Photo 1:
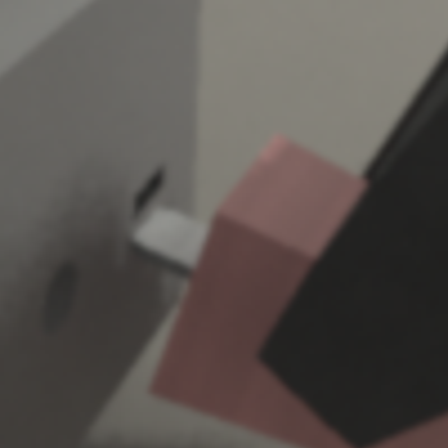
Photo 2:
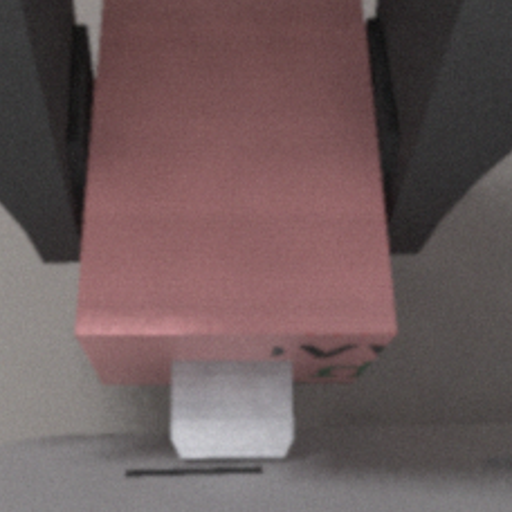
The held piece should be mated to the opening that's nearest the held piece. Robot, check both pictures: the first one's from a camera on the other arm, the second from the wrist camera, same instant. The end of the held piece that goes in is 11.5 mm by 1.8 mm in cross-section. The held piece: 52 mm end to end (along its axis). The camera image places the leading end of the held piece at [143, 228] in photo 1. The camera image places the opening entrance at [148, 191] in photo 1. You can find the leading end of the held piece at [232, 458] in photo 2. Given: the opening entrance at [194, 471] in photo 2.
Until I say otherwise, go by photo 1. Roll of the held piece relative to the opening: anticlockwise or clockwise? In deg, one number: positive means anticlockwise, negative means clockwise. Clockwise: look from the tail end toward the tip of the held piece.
0
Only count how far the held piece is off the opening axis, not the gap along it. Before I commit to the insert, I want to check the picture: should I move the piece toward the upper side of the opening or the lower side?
Move it toward the upper side in the picture.
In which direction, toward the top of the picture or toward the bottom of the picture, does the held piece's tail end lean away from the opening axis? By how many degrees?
16° down
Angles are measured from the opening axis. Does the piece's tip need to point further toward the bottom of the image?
Yes
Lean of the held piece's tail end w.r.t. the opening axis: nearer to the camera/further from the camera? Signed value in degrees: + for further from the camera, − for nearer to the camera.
+6
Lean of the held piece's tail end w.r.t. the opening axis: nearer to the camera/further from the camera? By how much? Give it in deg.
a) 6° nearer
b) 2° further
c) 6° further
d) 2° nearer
c
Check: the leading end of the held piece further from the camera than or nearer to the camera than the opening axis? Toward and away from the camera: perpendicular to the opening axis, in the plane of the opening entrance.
Nearer
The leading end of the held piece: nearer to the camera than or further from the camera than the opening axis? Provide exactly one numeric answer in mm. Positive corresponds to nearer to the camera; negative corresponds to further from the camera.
+2.1
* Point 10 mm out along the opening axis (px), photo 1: [228, 201]
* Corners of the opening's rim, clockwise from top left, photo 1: [164, 161], [163, 184], [133, 221], [133, 198]
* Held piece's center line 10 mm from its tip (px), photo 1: [219, 262]
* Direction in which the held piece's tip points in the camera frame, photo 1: [-0.91, -0.41, 0.08]
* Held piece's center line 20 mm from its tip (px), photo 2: [230, 255]
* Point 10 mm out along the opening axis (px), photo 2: [191, 364]
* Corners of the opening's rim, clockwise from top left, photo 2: [126, 470], [261, 466], [264, 473], [124, 477]
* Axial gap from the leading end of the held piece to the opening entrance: 0.5 mm
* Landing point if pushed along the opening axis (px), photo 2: [232, 463]
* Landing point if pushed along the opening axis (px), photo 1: [139, 227]
